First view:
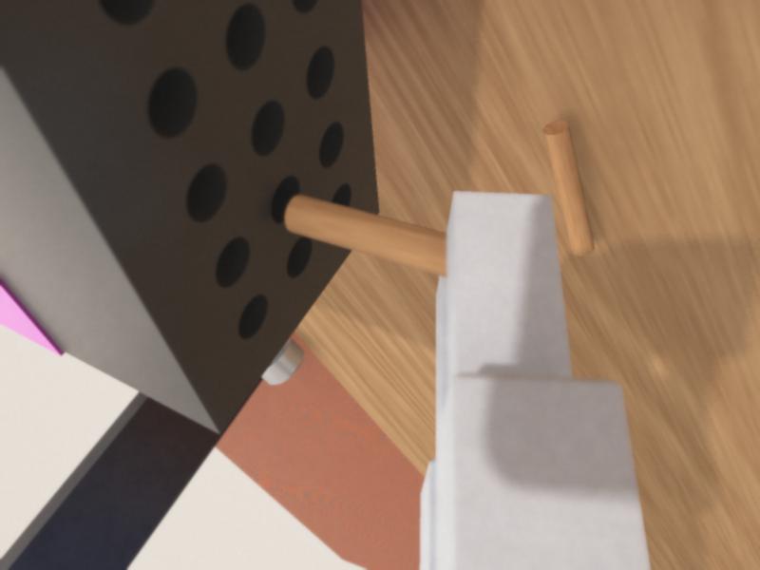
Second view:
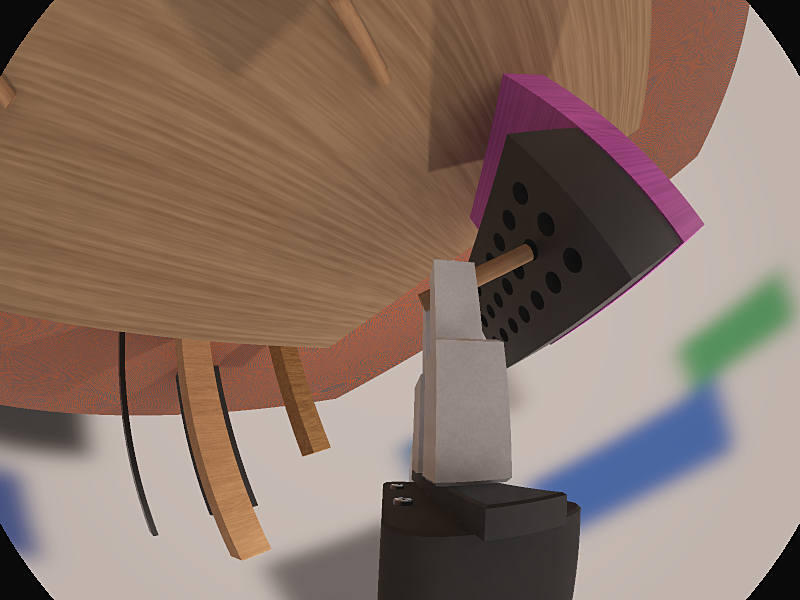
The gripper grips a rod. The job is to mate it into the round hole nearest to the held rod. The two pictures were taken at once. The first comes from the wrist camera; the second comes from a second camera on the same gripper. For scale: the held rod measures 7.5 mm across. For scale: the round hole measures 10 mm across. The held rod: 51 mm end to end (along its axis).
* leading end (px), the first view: [296, 213]
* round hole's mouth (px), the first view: [285, 199]
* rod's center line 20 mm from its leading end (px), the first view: [384, 238]
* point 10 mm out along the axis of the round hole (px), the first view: [329, 215]
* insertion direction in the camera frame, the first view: [-0.88, -0.35, 0.33]
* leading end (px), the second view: [528, 252]
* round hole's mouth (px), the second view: [530, 249]
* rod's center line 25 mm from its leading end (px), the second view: [479, 275]
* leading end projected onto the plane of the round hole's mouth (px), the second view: [533, 250]
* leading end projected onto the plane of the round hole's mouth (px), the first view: [283, 208]
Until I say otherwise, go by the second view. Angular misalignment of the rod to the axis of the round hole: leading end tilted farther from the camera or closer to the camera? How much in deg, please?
7° closer
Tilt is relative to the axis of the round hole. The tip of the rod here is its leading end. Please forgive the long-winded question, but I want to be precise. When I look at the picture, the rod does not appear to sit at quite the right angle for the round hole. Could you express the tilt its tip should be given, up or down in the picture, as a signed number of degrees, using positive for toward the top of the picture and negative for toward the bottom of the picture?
-3°
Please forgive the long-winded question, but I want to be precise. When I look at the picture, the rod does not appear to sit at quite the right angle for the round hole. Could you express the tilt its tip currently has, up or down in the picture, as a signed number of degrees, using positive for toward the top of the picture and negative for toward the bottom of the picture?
+3°
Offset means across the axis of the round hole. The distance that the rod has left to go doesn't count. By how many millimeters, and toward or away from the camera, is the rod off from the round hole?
1.7 mm toward the camera.
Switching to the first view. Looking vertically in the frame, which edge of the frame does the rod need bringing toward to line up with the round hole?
The top edge
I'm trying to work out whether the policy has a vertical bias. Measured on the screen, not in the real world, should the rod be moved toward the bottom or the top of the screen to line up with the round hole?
Top
